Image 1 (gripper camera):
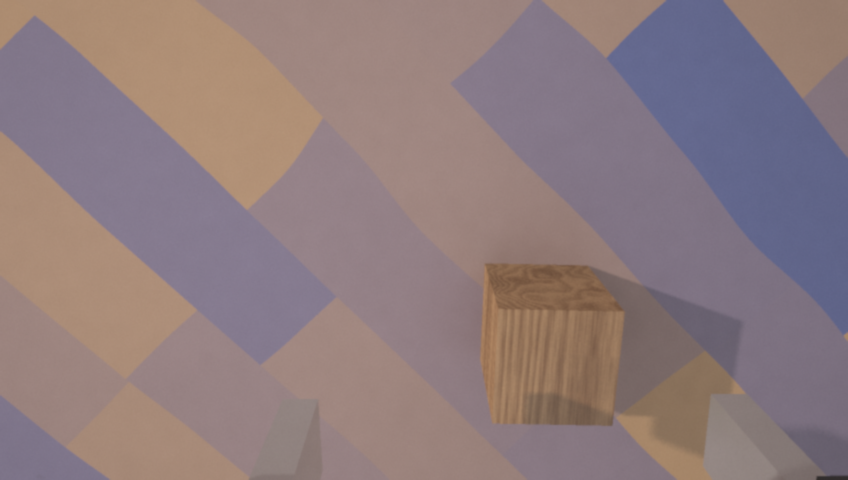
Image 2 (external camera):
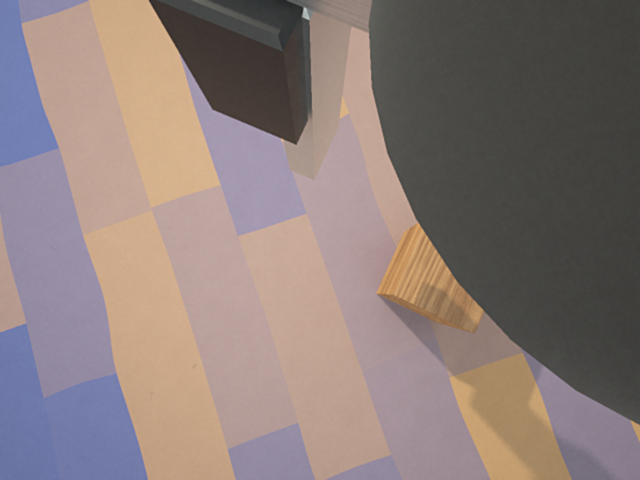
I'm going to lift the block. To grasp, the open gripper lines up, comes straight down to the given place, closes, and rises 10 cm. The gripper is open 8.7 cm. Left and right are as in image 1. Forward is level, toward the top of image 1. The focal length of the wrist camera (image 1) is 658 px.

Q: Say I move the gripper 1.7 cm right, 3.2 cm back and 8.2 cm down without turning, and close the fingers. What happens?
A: It's held firmly, and lifts cleanly.

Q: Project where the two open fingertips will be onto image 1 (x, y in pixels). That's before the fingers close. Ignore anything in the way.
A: (405, 386) and (646, 383)

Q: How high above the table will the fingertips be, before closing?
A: 1.2 cm

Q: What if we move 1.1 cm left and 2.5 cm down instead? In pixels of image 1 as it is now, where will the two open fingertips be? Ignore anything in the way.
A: (294, 380) and (624, 376)
